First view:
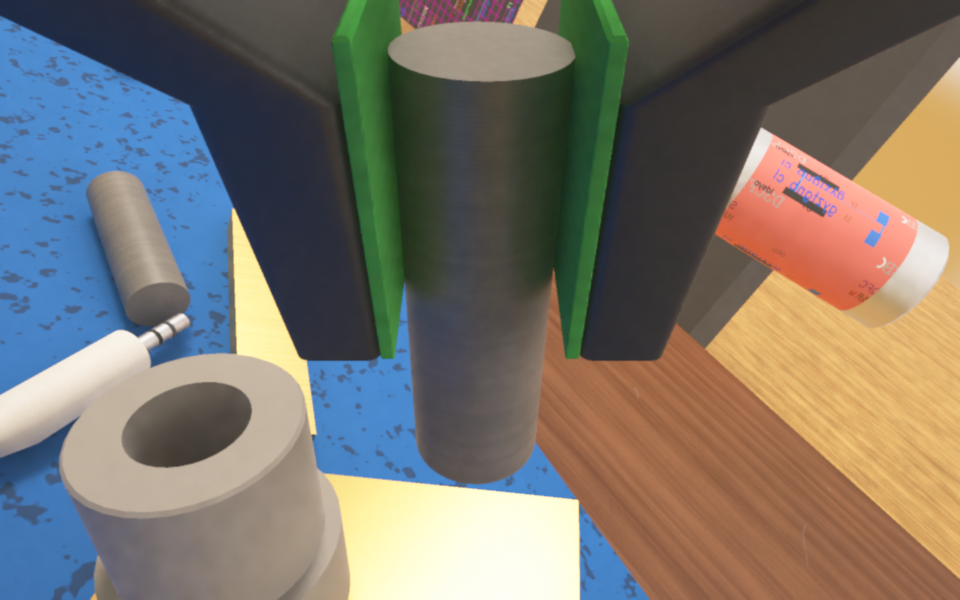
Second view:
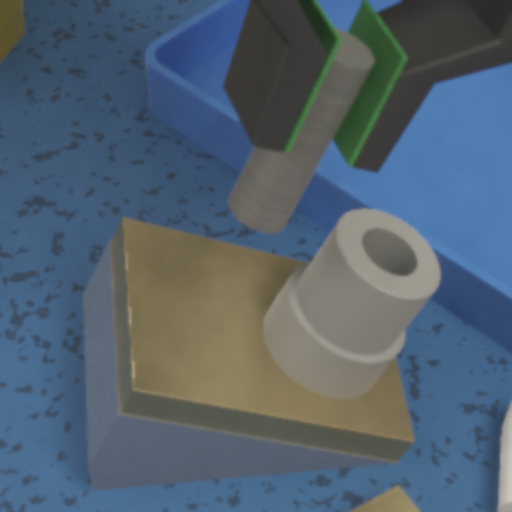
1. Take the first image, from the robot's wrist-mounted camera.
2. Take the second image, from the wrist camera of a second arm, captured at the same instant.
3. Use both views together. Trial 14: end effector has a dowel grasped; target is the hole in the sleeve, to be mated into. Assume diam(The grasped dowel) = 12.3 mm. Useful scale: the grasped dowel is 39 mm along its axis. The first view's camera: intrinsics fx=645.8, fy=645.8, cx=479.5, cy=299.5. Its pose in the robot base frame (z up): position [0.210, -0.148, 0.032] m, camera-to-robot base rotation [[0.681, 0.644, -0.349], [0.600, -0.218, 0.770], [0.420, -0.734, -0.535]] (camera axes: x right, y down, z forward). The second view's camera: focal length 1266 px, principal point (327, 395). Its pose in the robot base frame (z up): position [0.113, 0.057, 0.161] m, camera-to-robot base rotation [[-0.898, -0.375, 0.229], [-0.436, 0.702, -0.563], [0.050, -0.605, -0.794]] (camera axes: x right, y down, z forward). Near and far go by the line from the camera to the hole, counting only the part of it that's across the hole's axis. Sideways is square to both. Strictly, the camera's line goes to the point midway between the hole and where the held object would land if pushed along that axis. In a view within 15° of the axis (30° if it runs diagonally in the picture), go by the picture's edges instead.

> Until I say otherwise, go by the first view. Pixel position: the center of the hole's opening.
(188, 421)
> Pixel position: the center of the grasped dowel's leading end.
(475, 433)
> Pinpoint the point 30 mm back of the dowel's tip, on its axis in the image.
(480, 167)
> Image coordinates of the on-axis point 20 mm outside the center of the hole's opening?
(138, 259)
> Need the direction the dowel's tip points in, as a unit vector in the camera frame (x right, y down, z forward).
[-0.02, 0.78, 0.62]
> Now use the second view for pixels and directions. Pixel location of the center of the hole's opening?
(390, 251)
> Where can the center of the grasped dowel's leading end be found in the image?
(257, 211)
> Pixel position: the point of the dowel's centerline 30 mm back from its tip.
(322, 86)
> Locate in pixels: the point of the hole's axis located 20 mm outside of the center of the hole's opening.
(439, 183)
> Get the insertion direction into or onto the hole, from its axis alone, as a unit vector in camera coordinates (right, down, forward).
[-0.45, 0.59, 0.68]
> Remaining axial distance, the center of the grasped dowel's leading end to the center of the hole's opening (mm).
2 mm
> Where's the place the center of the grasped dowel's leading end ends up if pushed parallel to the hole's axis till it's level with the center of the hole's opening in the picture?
(253, 218)
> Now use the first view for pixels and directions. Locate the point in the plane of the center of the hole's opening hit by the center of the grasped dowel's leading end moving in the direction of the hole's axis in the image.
(475, 446)
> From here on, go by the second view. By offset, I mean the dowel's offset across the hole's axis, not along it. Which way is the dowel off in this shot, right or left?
It's off to the left.
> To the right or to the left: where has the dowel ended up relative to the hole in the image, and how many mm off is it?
To the left, 27 mm
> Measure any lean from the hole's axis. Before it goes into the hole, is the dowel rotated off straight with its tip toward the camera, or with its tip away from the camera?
It's rotated with its tip toward the camera.
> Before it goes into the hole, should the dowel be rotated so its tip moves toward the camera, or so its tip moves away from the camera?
It should be rotated so its tip moves away from the camera.
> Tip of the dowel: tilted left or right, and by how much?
Right by 3°
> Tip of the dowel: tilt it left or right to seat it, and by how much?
Left by 3°
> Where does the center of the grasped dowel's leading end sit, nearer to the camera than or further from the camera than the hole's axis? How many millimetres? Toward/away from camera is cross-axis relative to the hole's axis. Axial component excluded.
Nearer, 16 mm
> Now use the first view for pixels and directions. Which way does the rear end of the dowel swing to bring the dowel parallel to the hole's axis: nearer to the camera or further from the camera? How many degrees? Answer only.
Further, 5 degrees
